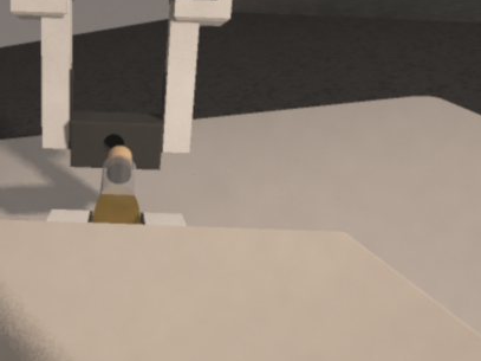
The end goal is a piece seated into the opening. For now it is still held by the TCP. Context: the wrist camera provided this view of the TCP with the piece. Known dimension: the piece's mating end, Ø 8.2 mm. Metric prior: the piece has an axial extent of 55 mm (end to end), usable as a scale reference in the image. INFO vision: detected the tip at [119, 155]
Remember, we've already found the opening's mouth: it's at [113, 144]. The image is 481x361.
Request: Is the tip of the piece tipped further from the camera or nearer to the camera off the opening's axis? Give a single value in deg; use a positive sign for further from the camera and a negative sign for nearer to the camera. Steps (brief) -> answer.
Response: Tip at [119, 155]
30 mm back along its center line: [117, 208]
If it were straight, that would be at [118, 190]
The difference has a component of 18.8 px further from the camera
At about 3.09 px/mm, that's 18.8 / 3.09 = 6.1 mm
Its back end leans asin(6.1 / 30) = 12° that way, so its tip points nearer to the camera
=> -12

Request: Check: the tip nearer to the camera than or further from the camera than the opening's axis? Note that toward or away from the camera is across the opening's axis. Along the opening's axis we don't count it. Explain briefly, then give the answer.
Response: Tip at [119, 155], opening at [113, 144]
Gap along the axis ≈ 23.2 mm
Pushed straight in, it lands at [120, 135]
Its miss has a component of 8.8 px nearer to the camera
Scale that way ≈ 2.46 px/mm
Offset = 8.8 / 2.46 = 3.6 mm
=> nearer

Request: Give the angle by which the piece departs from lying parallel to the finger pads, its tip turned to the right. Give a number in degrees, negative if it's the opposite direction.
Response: +1

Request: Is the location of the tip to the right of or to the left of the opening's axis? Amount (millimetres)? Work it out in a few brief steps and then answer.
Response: Tip at [119, 155], opening at [113, 144]
Gap along the axis ≈ 23.2 mm
Pushed straight in, it lands at [120, 135]
Its miss has a component of 6.3 px to the right
Scale that way ≈ 2.53 px/mm
Offset = 6.3 / 2.53 = 2.5 mm
=> right, 2.5 mm

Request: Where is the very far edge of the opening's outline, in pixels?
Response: [113, 154]

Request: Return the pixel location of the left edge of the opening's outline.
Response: [103, 143]

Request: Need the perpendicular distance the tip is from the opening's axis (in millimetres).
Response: 4.4 mm
